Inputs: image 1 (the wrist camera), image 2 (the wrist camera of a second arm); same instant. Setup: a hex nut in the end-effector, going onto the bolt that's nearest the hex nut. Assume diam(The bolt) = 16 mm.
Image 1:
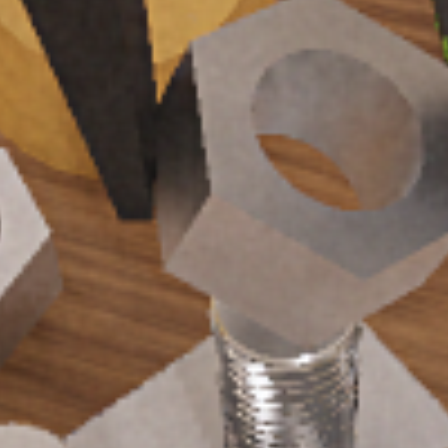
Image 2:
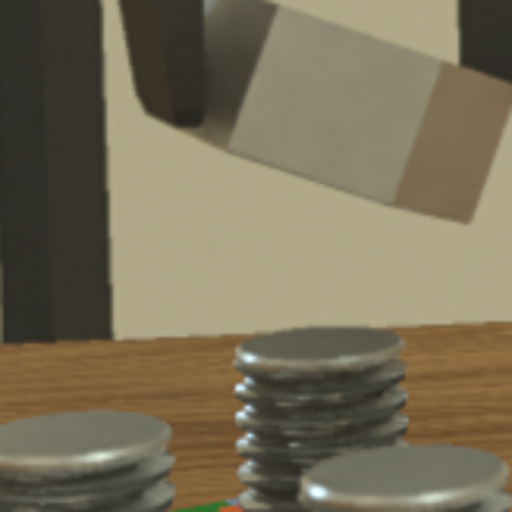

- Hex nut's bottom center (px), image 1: (284, 208)
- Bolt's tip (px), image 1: (286, 296)
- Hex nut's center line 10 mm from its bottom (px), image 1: (323, 151)
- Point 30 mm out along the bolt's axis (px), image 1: (281, 114)
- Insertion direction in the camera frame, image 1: [0.00, 0.38, 0.93]
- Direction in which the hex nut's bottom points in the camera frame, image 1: [-0.37, 0.33, 0.87]
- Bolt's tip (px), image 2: (320, 342)
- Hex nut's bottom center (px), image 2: (315, 174)
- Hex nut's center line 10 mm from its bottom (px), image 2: (353, 71)
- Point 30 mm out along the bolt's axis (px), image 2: (311, 19)
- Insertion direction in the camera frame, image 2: [0.01, 1.00, 0.08]
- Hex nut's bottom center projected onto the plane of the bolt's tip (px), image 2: (320, 342)
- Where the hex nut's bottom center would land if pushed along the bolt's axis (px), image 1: (286, 296)

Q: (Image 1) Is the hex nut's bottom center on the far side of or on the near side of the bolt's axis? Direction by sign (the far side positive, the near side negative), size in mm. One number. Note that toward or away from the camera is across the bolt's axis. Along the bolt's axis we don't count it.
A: 0

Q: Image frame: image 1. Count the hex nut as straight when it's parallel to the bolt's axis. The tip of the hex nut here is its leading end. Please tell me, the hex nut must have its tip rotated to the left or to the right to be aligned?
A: To the right.

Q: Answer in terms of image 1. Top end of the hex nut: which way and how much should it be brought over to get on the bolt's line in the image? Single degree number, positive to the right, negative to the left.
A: -22°

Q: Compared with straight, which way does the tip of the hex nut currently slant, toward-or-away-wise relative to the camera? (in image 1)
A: Away from the camera
